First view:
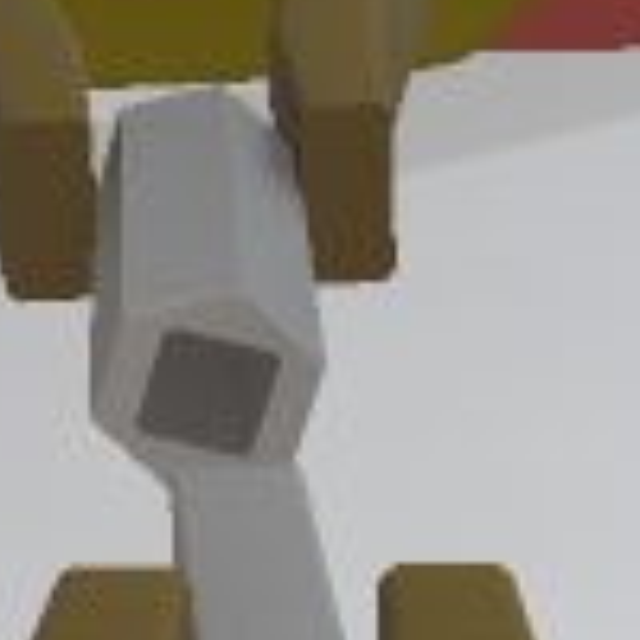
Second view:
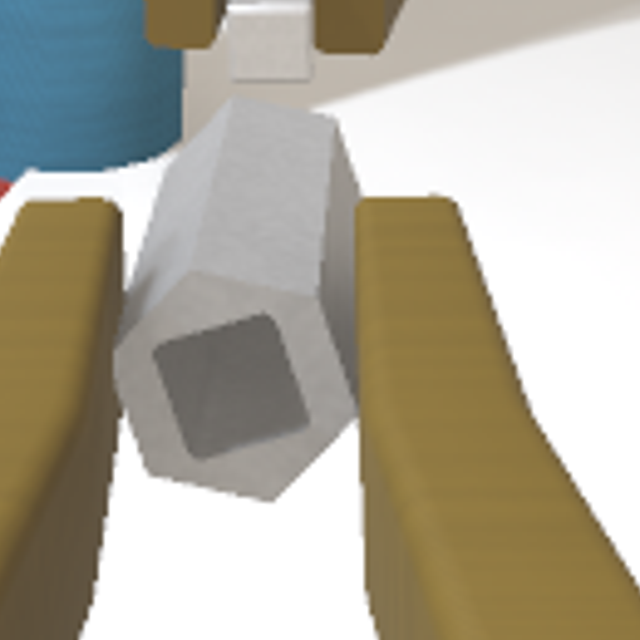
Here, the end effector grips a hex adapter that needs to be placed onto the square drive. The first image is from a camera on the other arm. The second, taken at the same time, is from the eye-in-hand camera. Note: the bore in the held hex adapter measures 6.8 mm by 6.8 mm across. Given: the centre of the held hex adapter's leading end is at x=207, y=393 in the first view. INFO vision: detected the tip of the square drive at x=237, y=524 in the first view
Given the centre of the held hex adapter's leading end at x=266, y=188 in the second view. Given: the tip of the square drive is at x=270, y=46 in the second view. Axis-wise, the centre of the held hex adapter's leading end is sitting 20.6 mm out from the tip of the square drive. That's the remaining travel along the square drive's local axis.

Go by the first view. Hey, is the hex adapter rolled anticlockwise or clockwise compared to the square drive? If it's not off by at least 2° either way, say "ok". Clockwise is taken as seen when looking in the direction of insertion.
anticlockwise

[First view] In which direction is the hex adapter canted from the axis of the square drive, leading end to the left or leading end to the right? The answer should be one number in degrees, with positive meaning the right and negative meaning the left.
-3

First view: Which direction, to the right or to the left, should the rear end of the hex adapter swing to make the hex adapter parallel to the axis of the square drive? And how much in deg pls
3° left

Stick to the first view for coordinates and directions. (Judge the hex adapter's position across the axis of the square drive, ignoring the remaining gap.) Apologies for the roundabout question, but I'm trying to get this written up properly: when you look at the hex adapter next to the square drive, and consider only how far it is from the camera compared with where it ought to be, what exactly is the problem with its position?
It's too far from the camera

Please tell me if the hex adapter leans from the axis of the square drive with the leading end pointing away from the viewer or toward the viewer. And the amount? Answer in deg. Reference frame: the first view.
5° away

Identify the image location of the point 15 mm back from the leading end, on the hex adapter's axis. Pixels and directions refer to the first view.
x=200, y=274

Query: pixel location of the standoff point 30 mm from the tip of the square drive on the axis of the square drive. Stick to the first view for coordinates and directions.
x=195, y=305

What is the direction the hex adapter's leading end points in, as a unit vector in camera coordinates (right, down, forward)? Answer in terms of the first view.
[0.03, 0.36, -0.93]

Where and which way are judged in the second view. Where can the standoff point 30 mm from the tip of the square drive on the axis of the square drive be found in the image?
x=263, y=232

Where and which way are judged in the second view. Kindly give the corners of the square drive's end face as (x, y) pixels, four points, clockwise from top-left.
x=233, y=12, x=306, y=12, x=307, y=79, x=235, y=80

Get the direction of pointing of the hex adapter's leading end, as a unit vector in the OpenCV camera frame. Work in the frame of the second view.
[0.09, -0.15, 0.98]

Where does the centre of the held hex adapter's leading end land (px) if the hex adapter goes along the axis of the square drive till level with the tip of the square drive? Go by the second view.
x=271, y=66

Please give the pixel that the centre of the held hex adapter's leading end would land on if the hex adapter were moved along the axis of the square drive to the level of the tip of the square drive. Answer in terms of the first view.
x=237, y=555

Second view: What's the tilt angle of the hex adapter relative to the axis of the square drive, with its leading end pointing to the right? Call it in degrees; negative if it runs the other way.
+3

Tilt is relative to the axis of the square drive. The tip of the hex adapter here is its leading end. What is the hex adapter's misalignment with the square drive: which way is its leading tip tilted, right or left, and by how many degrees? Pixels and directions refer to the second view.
Right, 3 degrees
